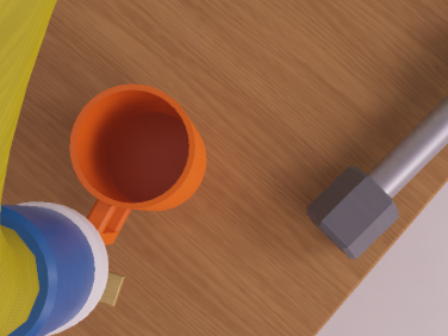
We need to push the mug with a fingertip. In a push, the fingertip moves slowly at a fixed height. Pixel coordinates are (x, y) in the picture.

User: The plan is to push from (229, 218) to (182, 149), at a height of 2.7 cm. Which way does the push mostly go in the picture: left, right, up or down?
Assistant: up

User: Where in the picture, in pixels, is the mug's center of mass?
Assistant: (141, 162)

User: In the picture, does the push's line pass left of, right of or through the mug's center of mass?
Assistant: Right of it

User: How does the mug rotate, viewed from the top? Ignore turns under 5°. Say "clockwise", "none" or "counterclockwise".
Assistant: counterclockwise
